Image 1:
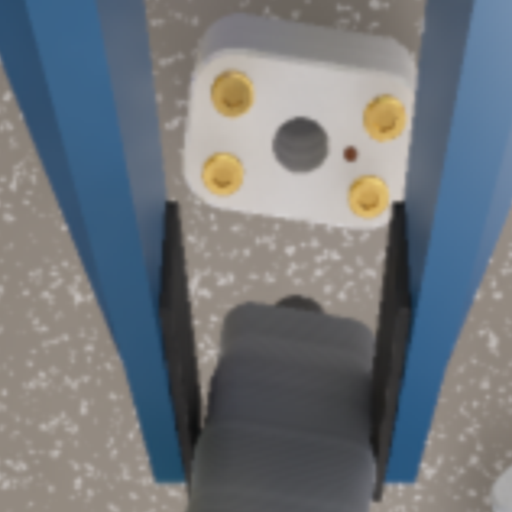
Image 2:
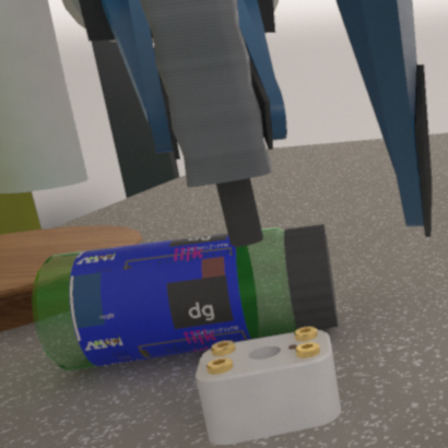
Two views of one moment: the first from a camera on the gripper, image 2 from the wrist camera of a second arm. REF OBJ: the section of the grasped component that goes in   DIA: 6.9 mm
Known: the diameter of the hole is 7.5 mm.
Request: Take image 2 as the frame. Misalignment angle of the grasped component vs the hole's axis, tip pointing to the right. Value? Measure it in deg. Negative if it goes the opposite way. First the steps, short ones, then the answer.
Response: Tip at (247, 242)
30 mm back along its center line: (213, 97)
If it were straight, that would be at (221, 97)
The difference has a component of 7.7 px to the left
At about 5.29 px/mm, that's 7.7 / 5.29 = 1.5 mm
Its tail end leans asin(1.5 / 30) = 3° that way, so its tip points to the right
So: 3
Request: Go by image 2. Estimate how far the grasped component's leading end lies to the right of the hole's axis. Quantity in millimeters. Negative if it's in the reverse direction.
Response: 0.5
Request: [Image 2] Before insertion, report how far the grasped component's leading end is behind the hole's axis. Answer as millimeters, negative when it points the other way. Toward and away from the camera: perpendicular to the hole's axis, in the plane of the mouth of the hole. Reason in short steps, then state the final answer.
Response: Image 2: tip at (247, 242), hole at (264, 352)
Image 1: tip at (297, 320), hole at (301, 145)
Let g be the gap along the axis, d the offset away from image 2's camera, and s the offset to the right in image 2
s ≈ 0.5 mm
In image 2 it looks 23.6 mm out along the axis: 0.93 g + 0.37 d = 23.6
In image 1 it looks 19.3 mm out along the axis: 0.35 g - 0.94 d + 0.07 s = 19.3
Solving: g = 29.2 mm, d = -9.6 mm
So: -9.6
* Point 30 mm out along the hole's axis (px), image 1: (300, 245)
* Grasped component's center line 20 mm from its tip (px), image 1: (287, 414)
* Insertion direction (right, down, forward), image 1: [0.01, -0.63, 0.78]
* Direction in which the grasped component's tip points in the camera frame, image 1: [0.06, -0.63, 0.78]
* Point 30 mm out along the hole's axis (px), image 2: (242, 229)
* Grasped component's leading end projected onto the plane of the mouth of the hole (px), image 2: (269, 368)
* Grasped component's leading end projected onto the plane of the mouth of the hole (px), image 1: (299, 216)
